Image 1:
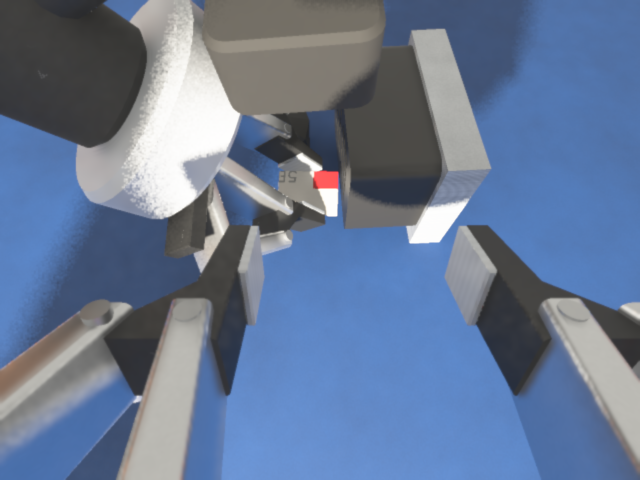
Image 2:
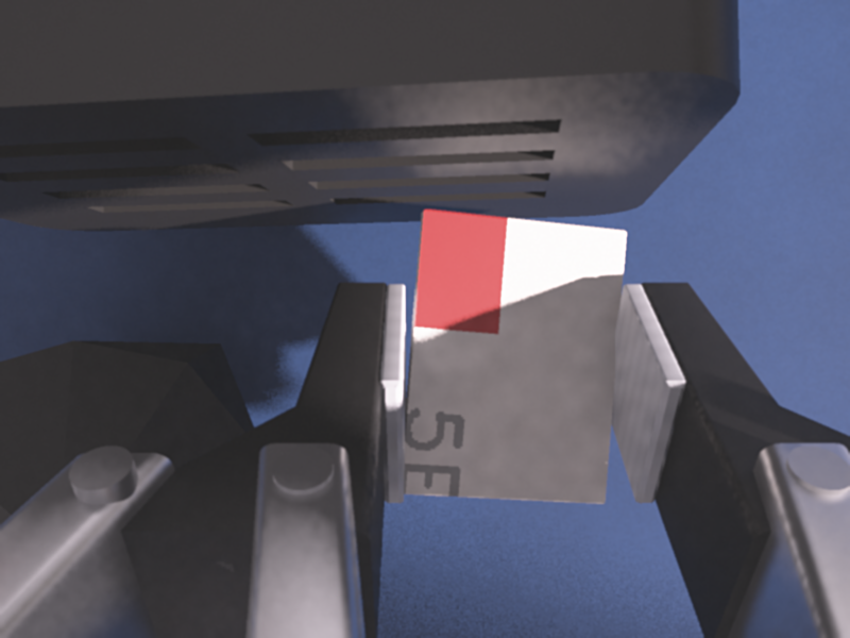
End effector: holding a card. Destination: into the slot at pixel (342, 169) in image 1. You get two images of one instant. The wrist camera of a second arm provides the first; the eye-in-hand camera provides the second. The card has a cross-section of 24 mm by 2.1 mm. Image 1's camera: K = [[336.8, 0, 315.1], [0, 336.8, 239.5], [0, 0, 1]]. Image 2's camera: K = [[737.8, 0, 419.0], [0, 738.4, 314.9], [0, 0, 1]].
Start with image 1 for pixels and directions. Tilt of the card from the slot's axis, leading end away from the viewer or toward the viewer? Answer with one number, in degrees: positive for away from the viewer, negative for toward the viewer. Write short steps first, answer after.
If it were straight, the card would be seen about 86° from end-on
It's seen about 90° from end-on
Its tail end leans 90 - 86 = 4° away from the viewer, so its leading end points toward the viewer
=> -4

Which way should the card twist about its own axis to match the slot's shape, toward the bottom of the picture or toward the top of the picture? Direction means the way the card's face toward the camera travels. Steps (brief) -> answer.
Across its leading end, its midline runs from x=336, y=215 to x=338, y=172
Matched to the slot, that would run from x=337, y=213 to x=338, y=175
So it's rolled about 16° toward the bottom of the picture
=> Up

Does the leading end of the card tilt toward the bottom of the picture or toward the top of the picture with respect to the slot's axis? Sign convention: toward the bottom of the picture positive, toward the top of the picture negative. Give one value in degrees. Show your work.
Leading end at x=337, y=194
20 mm back along its center line: x=300, y=193
If it were straight, that would be at x=300, y=195
The difference has a component of 2.7 px toward the top of the picture
At about 1.88 px/mm, that's 2.7 / 1.88 = 1.4 mm
Its tail end leans asin(1.4 / 20) = 4° that way, so its leading end points toward the bottom of the picture
=> 4

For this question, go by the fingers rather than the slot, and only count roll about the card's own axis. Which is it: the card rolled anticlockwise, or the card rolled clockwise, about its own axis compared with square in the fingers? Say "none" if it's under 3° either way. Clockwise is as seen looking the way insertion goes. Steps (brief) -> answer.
Across its leading end, its midline runs from x=336, y=215 to x=338, y=172
Square in the fingers, that would run from x=336, y=214 to x=338, y=174
So it's rolled about 9° clockwise
=> Clockwise
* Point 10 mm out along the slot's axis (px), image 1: x=324, y=170
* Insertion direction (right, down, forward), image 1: [1.00, -0.05, 0.00]
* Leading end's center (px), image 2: x=524, y=221
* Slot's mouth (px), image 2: x=428, y=181
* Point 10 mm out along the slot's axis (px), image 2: x=429, y=274
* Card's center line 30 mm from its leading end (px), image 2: x=504, y=480
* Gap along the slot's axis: 3.4 mm
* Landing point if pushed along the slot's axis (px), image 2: x=524, y=192
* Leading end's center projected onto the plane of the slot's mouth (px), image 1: x=343, y=193
